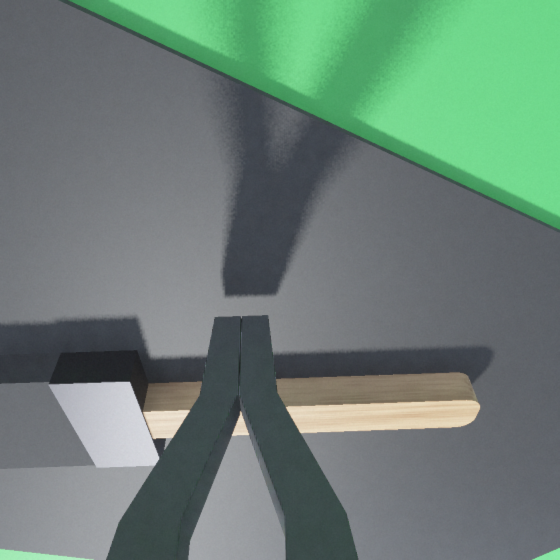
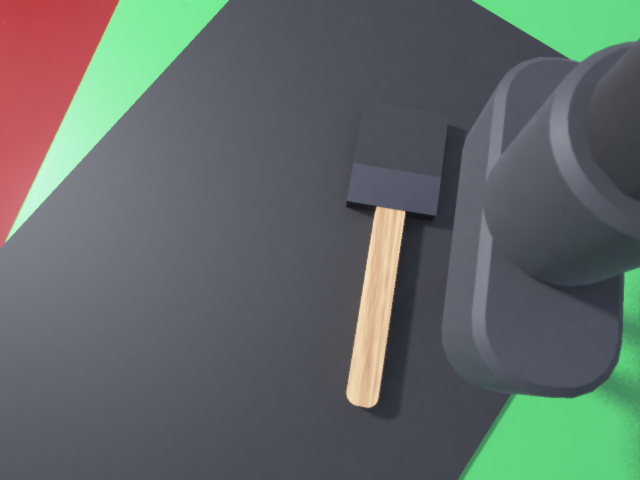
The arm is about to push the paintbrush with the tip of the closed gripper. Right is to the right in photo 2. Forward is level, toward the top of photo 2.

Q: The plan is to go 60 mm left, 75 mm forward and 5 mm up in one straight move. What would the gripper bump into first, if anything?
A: The paintbrush
